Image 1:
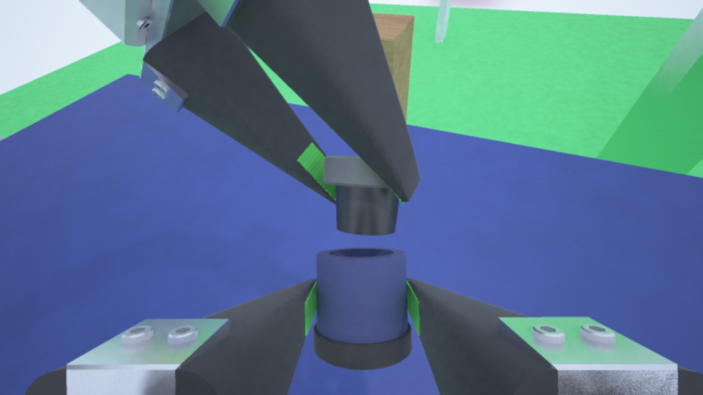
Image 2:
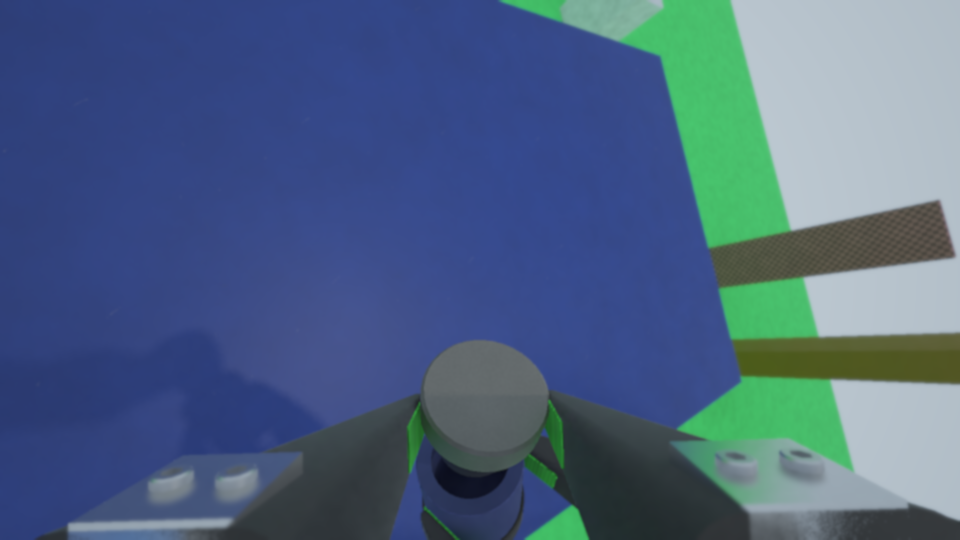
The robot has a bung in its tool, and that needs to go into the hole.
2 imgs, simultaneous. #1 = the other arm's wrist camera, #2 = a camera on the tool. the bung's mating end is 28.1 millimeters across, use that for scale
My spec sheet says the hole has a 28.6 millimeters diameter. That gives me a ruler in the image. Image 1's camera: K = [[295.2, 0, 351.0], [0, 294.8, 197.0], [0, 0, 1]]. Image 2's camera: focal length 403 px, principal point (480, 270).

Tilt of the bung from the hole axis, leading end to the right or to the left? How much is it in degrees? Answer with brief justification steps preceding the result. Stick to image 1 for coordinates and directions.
Leading end at (365, 229)
20 mm back along its center line: (368, 184)
If it were straight, that would be at (364, 184)
The difference has a component of 3.1 px to the right
At about 2.27 px/mm, that's 3.1 / 2.27 = 1.4 mm
Its back end leans asin(1.4 / 20) = 4° that way, so its leading end points to the left
So: Left, 4 deg
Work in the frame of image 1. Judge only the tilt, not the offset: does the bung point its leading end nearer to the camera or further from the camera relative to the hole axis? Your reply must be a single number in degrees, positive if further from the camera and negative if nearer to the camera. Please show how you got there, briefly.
If it were straight, the bung would be seen about 87° from end-on
It's seen about 79° from end-on
Its back end leans 87 - 79 = 8° nearer to the camera, so its leading end points further from the camera
So: 8
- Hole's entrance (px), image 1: (360, 252)
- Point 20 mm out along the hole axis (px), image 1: (360, 207)
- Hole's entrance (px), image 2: (470, 457)
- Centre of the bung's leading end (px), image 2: (473, 438)
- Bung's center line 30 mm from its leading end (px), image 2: (486, 391)
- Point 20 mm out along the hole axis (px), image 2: (467, 427)
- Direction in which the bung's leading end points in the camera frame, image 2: [-0.13, 0.75, 0.65]
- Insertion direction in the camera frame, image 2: [0.02, 0.78, 0.63]
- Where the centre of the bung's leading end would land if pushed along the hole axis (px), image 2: (474, 452)
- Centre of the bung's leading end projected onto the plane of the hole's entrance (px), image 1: (366, 252)
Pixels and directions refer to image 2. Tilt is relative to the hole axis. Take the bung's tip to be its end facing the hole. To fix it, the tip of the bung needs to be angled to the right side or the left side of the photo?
It needs to be angled to the right side.
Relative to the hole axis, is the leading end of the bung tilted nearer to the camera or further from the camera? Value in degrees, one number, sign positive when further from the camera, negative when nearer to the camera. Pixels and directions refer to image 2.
3
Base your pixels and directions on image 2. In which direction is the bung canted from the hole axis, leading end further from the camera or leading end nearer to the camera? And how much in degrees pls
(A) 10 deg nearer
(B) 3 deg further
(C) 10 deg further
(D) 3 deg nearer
B
